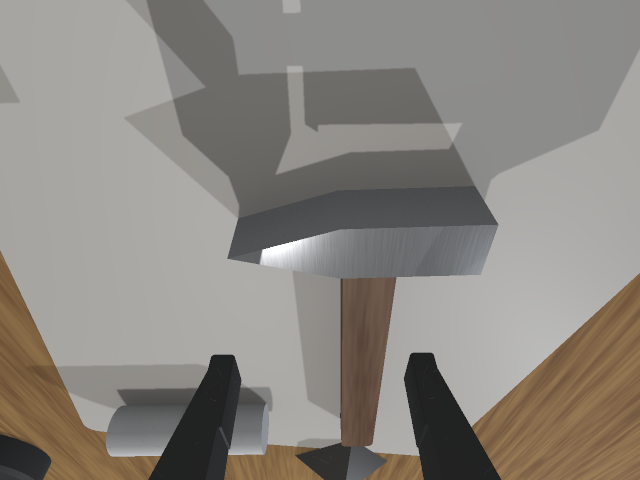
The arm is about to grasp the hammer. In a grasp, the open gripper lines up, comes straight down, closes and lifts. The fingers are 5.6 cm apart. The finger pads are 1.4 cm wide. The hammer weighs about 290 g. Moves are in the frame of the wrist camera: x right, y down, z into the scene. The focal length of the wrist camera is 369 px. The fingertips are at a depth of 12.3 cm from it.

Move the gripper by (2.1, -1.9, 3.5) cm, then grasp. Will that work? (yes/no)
yes

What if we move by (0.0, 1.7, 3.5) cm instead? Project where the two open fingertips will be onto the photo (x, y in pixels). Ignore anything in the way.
(256, 380) and (387, 379)

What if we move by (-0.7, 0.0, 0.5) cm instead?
(221, 362) and (383, 361)
